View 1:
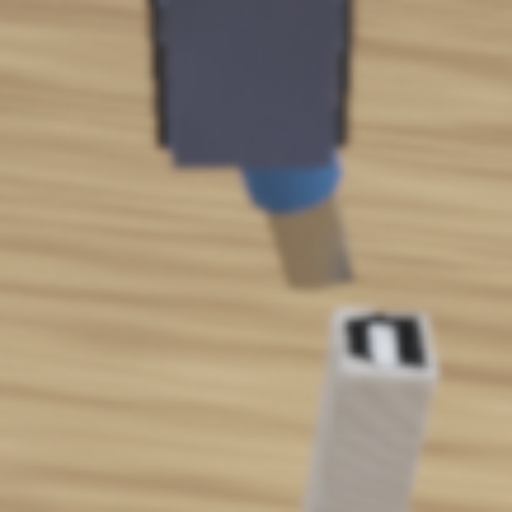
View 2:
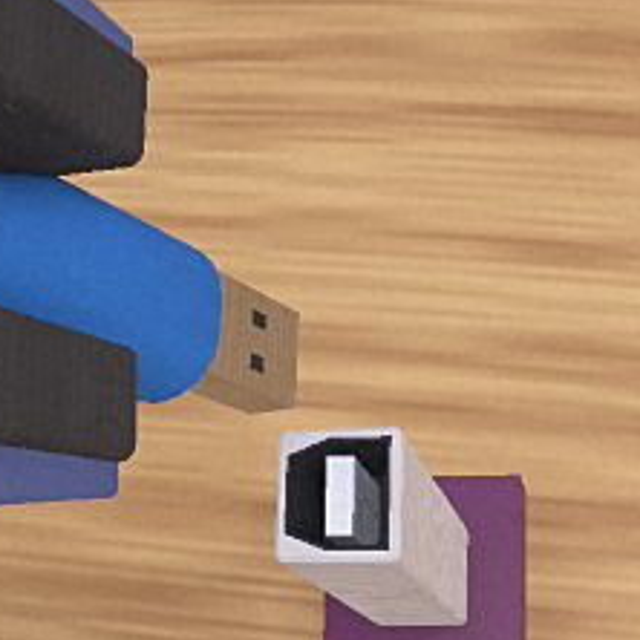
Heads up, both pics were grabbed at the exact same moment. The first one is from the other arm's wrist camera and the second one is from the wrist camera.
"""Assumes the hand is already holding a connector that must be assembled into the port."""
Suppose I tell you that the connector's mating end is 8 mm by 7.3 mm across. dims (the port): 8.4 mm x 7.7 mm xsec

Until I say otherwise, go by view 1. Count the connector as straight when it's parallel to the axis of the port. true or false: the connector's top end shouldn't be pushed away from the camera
false

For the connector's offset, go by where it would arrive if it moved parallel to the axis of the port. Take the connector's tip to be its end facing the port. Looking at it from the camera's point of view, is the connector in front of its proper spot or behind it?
behind

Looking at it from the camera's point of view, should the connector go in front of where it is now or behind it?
front

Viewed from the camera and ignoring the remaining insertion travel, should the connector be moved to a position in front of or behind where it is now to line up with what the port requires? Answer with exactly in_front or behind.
in_front

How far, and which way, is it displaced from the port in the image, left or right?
8.1 mm left

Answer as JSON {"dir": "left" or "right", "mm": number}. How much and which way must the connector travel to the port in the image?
{"dir": "right", "mm": 8.1}

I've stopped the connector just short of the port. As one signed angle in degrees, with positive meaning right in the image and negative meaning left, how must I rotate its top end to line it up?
19°
